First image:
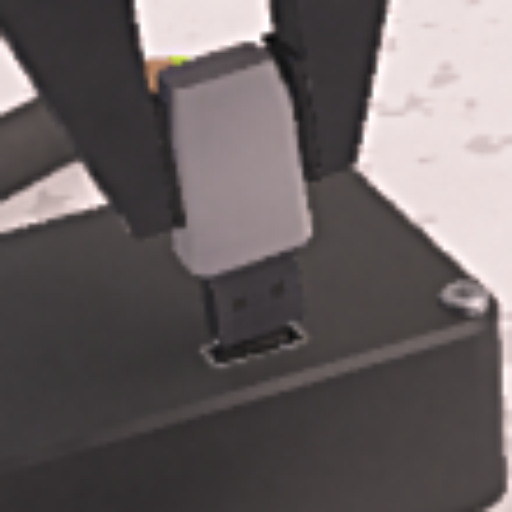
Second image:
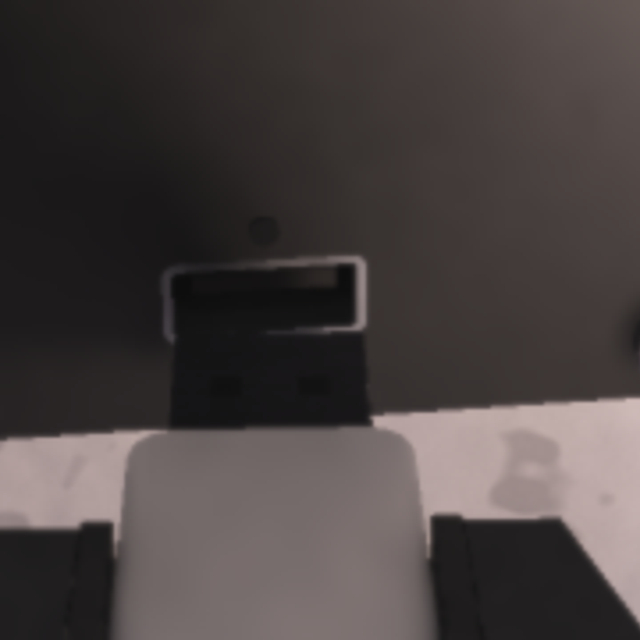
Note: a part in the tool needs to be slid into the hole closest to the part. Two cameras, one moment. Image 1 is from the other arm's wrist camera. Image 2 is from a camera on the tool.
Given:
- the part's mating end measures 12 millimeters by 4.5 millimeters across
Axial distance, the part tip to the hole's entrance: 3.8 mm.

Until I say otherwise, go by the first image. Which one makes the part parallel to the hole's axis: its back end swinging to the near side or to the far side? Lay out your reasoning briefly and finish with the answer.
Tip at (258, 326)
30 mm back along its center line: (223, 121)
If it were straight, that would be at (239, 115)
The difference has a component of 3.5 px to the near side
At about 3.54 px/mm, that's 3.5 / 3.54 = 1.0 mm
Its back end leans asin(1.0 / 30) = 2° that way, so its tip points to the far side
Answer: Far side

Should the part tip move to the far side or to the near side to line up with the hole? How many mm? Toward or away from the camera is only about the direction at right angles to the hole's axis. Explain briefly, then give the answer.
The first image: tip at (258, 326), hole at (254, 344)
The second image: tip at (269, 360), hole at (265, 299)
Let g be the gap along the axis, d the offset away from the first image's camera, and s the offset to the right in the first image
s ≈ 0.7 mm
In the first image it looks 2.3 mm out along the axis: 0.86 g + 0.51 d = 2.3
In the second image it looks 3.7 mm out along the axis: 0.55 g - 0.75 d + 0.38 s = 3.7
Solving: g = 3.8 mm, d = -1.8 mm
Answer: 1.8 mm to the far side

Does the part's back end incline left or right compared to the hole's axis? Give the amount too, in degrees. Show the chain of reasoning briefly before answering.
Tip at (258, 326)
30 mm back along its center line: (223, 121)
If it were straight, that would be at (239, 115)
The difference has a component of 16.2 px left
At about 8.16 px/mm, that's 16.2 / 8.16 = 2.0 mm
Its back end leans asin(2.0 / 30) = 4° that way, so its tip points right
Answer: 4° left

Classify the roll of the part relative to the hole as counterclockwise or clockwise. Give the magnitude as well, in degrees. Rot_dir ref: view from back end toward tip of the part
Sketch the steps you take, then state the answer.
Across its tip, its midline runs from (215, 341) to (300, 311)
Matched to the hole, that would run from (215, 341) to (300, 311)
So it's rolled about 0°
Answer: 0°

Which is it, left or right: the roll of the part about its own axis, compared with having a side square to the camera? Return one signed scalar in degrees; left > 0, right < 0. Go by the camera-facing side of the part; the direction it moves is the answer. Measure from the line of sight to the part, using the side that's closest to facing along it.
-18
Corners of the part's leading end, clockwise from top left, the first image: (208, 333), (293, 303), (307, 319), (222, 349)
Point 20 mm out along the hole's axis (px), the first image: (242, 208)
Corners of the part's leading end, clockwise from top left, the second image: (174, 332), (363, 328), (363, 389), (176, 392)
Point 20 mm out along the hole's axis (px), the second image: (294, 506)
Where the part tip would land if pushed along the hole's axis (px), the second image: (265, 326)
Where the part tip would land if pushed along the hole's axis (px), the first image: (260, 351)
